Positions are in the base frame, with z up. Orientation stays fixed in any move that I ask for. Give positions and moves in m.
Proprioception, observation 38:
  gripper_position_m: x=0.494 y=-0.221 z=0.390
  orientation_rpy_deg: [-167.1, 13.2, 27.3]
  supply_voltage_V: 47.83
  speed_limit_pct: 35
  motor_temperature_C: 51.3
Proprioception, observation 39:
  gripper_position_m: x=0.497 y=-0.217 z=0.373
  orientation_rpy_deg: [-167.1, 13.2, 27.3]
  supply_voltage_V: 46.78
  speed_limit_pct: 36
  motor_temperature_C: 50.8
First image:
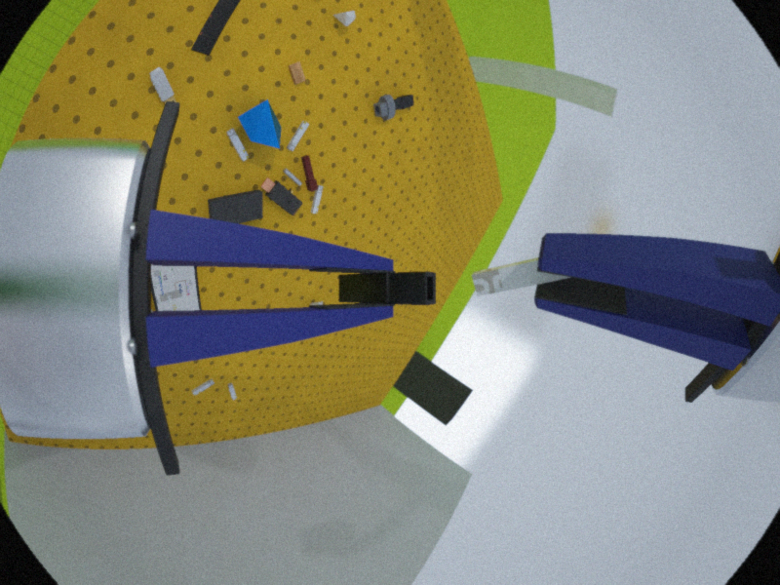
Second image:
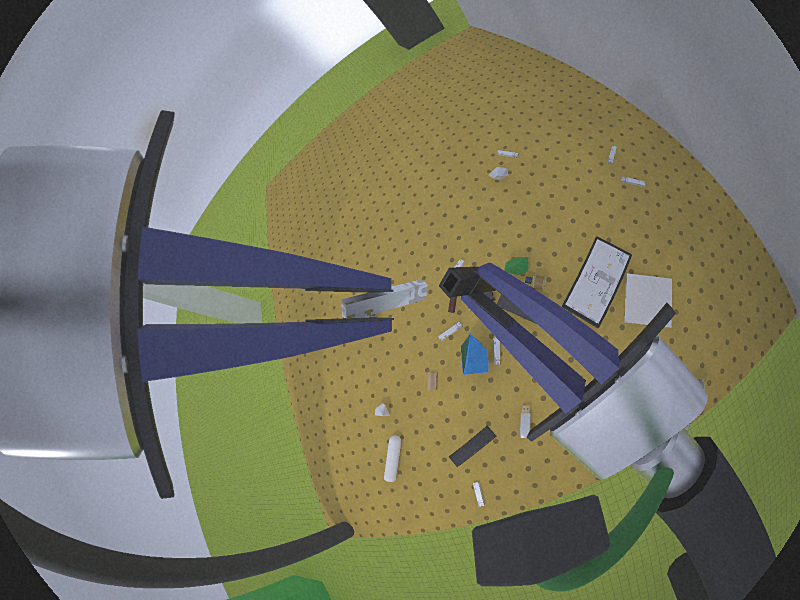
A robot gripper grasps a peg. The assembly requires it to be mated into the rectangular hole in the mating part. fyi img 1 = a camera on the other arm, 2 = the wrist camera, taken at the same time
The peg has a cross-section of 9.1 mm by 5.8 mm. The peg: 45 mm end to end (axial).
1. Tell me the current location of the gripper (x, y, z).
x=0.497 y=-0.217 z=0.373
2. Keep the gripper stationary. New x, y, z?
x=0.497 y=-0.217 z=0.373
